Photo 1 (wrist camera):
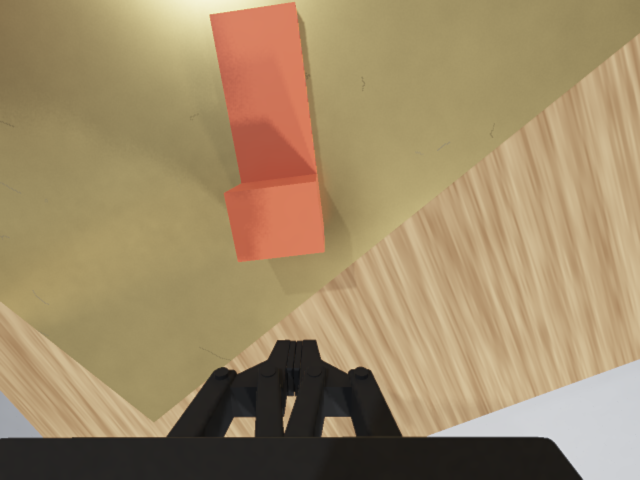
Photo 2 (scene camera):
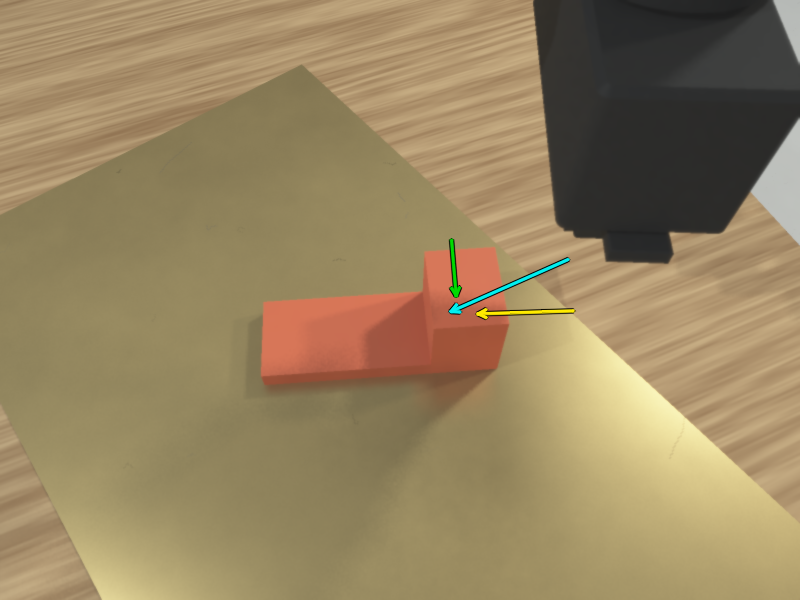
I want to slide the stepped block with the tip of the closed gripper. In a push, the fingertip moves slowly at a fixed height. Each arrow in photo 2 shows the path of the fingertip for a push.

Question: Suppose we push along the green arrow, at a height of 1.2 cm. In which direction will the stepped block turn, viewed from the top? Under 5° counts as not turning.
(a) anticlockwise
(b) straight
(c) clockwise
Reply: c
